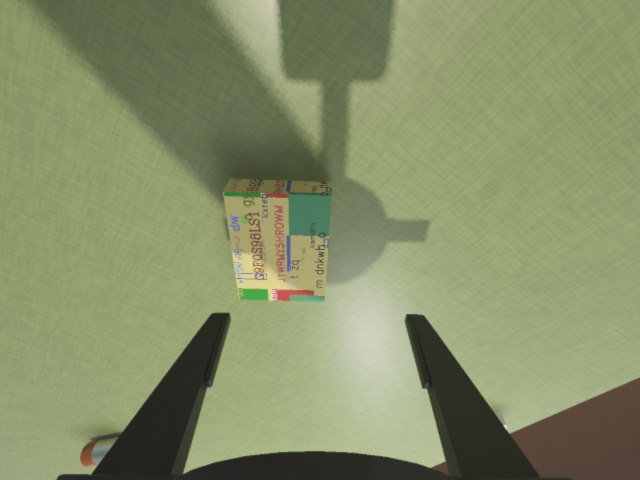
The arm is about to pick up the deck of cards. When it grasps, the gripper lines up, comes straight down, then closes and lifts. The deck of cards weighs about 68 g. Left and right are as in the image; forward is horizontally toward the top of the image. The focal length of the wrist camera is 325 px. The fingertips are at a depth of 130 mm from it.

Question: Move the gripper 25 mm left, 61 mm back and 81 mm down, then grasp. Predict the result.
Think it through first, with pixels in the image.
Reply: Open fingertips: (235, 285) and (333, 286)
Their height above the table: 9 mm
Way in: clear.
The fingers overlap it by 8 mm from their tips.
Width at the pads: 59 mm
Once gripped, the pads press on it head-on.
Weight: about 68 g
Center of mass: (281, 245), 36 mm horizontally from the middle of where it's gripped
The pads can hold that.
Answer: It's held firmly, and lifts cleanly.
